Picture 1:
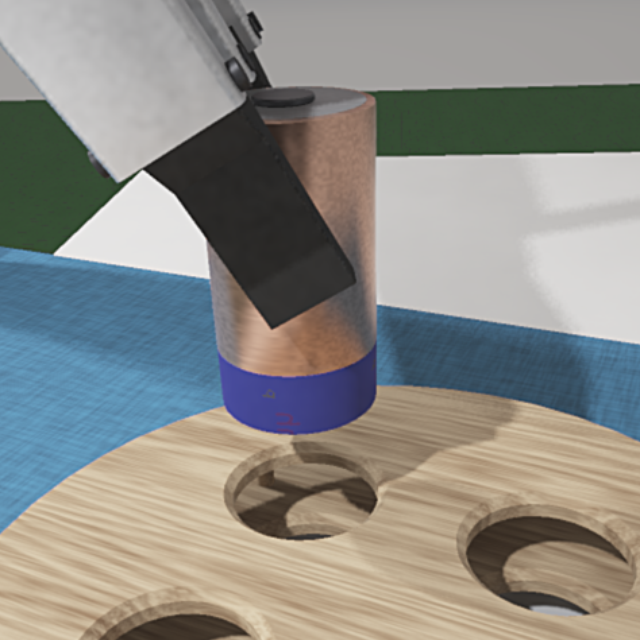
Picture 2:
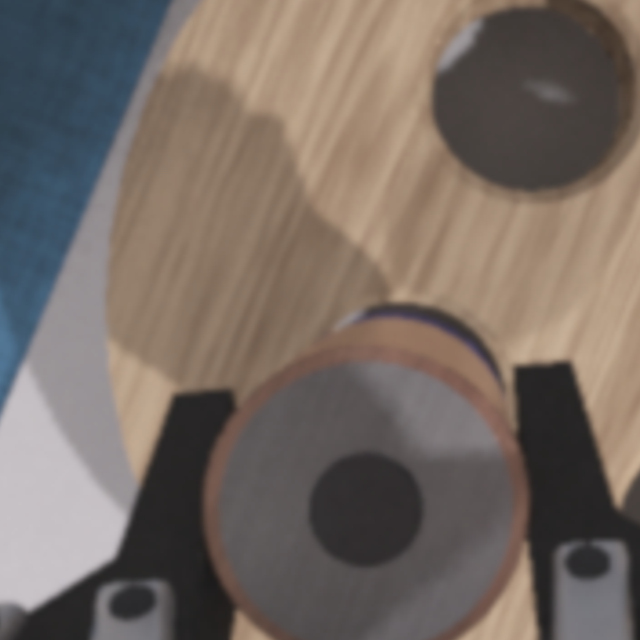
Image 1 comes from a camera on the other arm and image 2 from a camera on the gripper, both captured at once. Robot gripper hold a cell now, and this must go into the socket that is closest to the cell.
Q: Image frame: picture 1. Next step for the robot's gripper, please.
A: It's lined up and straight, so push it straight in.
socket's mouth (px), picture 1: (305, 486)
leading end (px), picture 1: (299, 393)
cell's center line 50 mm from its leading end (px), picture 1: (286, 162)
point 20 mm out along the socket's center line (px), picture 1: (301, 412)
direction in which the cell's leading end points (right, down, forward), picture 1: [0.04, 0.88, 0.48]
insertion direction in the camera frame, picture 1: [0.04, 0.88, 0.47]
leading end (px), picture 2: (392, 428)
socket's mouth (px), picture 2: (401, 407)
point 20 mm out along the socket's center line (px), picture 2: (395, 424)
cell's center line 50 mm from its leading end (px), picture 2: (372, 489)
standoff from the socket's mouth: 24.5 mm
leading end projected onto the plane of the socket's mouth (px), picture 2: (400, 408)
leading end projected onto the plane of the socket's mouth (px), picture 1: (305, 486)
